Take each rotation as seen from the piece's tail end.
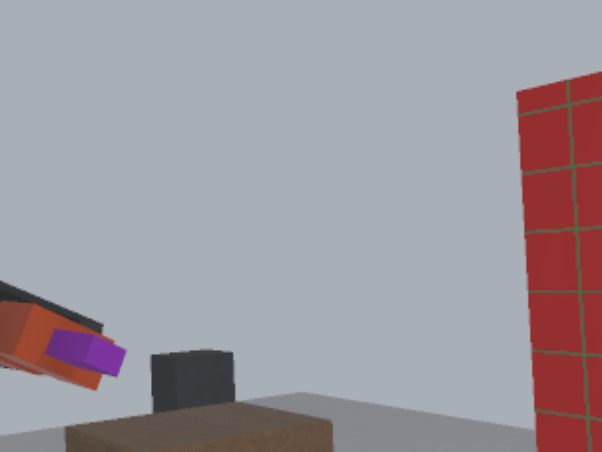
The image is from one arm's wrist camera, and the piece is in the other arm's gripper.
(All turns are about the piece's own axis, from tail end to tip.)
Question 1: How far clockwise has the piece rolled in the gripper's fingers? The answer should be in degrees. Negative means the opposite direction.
-15.1
